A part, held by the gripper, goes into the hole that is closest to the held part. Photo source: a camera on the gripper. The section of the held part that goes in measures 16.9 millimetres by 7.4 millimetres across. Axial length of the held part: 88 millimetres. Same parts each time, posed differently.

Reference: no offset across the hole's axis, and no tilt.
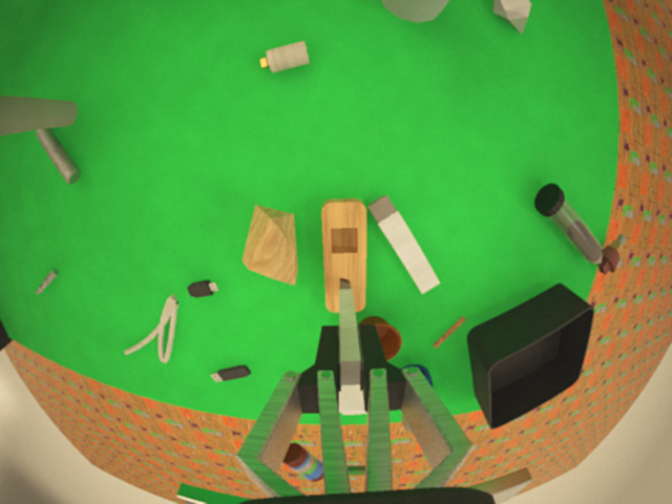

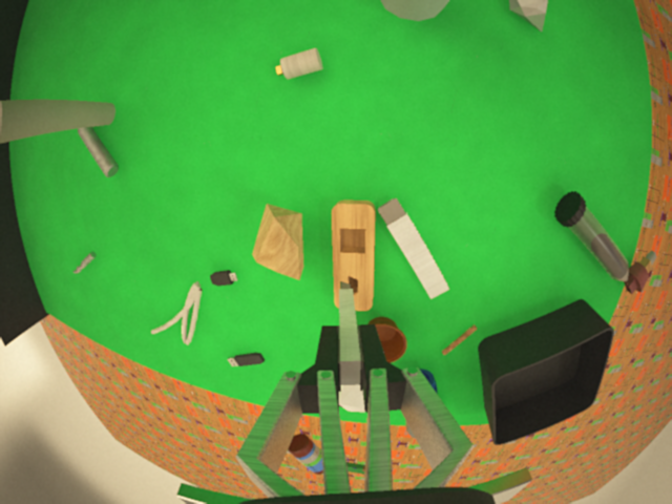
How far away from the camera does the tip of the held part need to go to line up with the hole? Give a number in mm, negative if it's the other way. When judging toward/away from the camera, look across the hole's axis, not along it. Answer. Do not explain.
1.3
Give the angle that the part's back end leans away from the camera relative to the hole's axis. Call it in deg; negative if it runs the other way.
-2.3
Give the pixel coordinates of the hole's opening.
(352, 286)
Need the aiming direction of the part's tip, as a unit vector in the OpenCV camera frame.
[0.00, -0.35, 0.94]
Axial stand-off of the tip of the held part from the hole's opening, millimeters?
11.7 mm

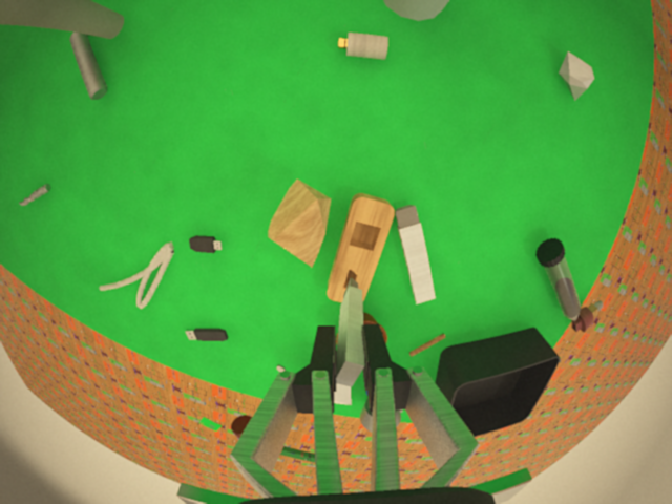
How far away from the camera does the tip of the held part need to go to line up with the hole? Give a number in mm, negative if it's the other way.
0.0
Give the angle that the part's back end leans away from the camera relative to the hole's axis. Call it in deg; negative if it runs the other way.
-0.9
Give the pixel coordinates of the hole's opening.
(350, 280)
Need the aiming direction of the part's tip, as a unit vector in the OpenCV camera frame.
[0.06, -0.38, 0.92]
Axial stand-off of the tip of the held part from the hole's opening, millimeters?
12.0 mm

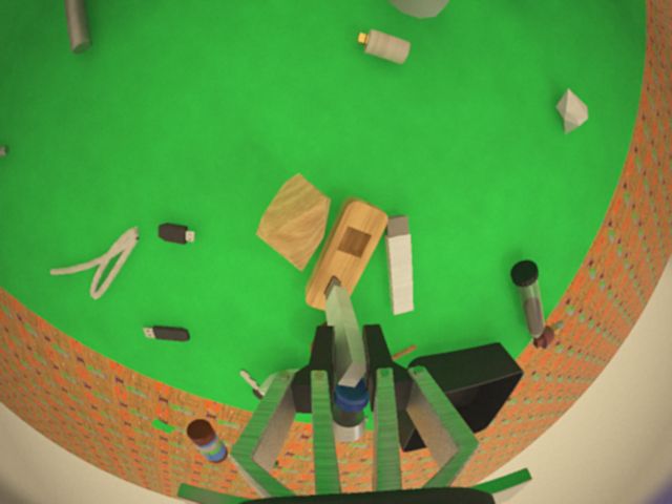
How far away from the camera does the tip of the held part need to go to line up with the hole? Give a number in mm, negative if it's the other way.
0.0
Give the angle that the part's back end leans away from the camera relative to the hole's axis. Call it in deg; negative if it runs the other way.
0.0
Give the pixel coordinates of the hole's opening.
(333, 286)
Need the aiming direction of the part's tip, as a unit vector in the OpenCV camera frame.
[-0.12, -0.40, 0.91]
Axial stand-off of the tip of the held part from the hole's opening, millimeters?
0.6 mm

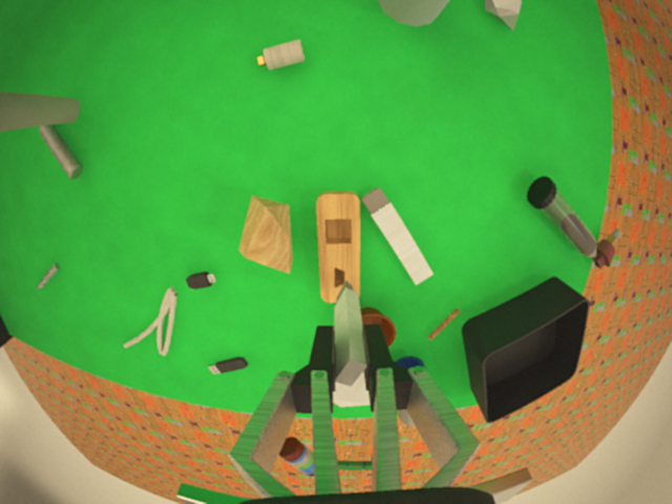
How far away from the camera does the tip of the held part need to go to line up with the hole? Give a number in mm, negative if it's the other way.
-5.0
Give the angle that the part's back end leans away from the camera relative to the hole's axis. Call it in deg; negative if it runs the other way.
0.0
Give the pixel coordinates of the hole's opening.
(339, 278)
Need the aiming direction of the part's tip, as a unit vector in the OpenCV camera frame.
[0.00, -0.35, 0.94]
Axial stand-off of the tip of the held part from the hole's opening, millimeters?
12.0 mm

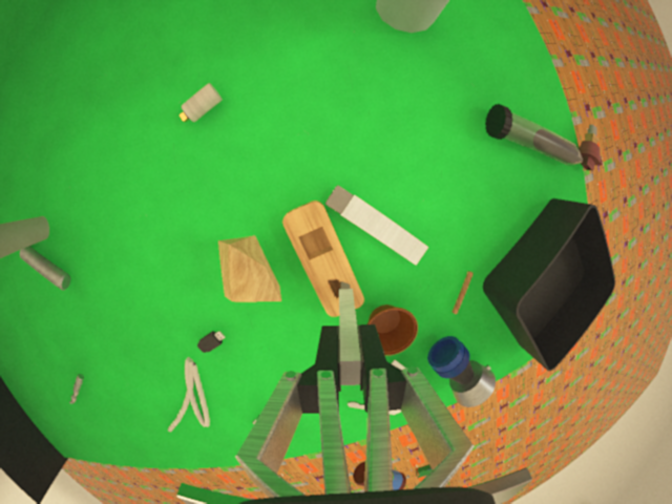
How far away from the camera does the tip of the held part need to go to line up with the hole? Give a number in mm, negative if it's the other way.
-3.1
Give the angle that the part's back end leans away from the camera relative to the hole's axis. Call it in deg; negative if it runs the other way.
4.8
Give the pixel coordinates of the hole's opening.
(336, 288)
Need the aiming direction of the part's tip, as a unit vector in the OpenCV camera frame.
[0.00, -0.35, 0.94]
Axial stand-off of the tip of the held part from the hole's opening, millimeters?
1.2 mm
